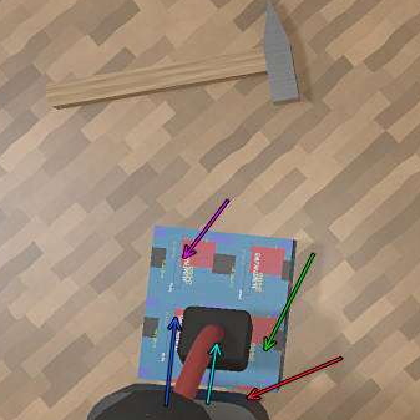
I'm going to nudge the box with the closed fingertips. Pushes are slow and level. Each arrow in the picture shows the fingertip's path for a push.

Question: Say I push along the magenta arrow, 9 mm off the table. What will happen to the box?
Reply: It slides, and turns counterclockwise by about 15° (seen from above).
